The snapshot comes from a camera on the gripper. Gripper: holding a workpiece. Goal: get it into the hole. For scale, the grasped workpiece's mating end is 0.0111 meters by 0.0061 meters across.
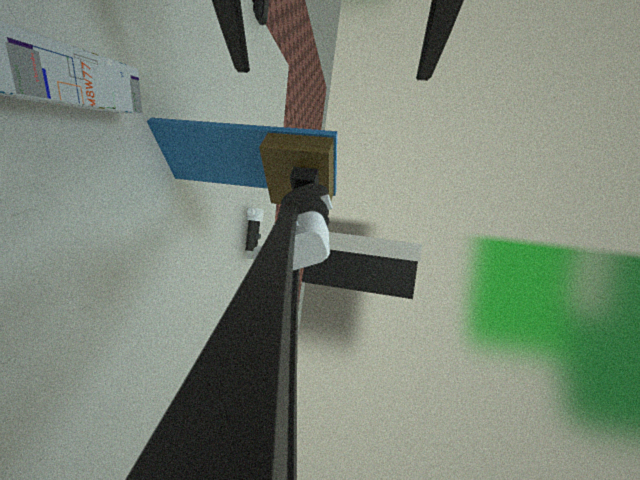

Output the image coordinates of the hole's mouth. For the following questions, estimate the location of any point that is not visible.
(302, 184)
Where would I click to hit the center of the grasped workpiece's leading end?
(305, 189)
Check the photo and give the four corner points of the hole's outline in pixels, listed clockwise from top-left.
(292, 178), (312, 180), (313, 190), (293, 188)
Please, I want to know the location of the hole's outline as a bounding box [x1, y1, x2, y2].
[292, 178, 313, 190]
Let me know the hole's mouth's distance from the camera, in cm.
17.7 cm
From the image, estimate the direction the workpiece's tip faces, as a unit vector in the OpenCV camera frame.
[0.00, -0.53, 0.85]
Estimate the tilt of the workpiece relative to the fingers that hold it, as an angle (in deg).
0°
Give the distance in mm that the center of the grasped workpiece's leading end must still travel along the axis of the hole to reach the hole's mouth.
3.8 mm
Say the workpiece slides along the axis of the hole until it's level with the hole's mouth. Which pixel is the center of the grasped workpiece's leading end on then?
(306, 185)
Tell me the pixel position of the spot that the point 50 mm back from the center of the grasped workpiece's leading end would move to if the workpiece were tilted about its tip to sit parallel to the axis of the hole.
(281, 255)
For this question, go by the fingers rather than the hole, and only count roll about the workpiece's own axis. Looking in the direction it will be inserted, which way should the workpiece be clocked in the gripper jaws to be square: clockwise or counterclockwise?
Clockwise
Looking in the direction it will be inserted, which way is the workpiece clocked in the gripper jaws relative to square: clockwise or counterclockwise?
Counterclockwise
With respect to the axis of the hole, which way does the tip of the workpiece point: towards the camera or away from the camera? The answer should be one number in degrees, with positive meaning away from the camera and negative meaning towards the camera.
+20
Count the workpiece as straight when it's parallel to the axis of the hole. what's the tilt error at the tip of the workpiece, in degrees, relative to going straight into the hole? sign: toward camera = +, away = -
-20°
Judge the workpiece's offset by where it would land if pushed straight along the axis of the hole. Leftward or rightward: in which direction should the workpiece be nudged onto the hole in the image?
Leftward
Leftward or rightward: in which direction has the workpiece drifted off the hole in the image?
Rightward
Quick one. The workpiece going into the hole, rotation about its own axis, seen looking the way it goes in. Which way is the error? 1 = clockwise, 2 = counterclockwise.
2
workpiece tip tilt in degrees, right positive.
-5
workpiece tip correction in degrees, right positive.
5
